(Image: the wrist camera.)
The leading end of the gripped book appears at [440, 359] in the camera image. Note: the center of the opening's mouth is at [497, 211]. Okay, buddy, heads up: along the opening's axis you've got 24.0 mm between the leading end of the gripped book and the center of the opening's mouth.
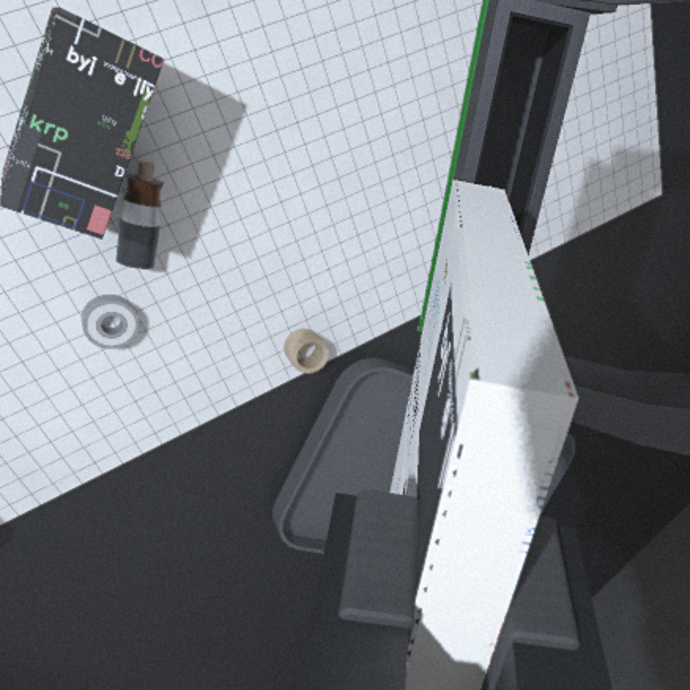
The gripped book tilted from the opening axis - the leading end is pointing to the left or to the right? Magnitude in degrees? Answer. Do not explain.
1 deg right
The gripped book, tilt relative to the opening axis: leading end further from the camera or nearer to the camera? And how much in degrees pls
2 deg nearer
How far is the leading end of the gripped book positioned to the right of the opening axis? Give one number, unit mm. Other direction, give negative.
-20.5
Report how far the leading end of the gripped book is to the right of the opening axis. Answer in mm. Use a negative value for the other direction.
-20.5
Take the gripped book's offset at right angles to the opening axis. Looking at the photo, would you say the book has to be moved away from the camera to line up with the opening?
No
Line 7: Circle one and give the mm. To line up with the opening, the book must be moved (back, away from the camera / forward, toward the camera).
Forward, toward the camera, 27.9 mm
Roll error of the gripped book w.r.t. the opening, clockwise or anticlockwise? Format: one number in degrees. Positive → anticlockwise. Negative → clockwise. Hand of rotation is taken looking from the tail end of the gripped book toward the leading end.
0
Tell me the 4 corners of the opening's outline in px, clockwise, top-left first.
[513, 15], [569, 28], [485, 368], [439, 360]
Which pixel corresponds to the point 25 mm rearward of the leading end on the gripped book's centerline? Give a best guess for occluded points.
[441, 412]
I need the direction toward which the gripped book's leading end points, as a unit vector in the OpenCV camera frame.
[0.00, -0.48, 0.88]
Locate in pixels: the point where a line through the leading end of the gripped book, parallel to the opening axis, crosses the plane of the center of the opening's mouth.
[439, 323]
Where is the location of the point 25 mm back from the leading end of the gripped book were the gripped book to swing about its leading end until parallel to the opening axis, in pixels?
[442, 407]
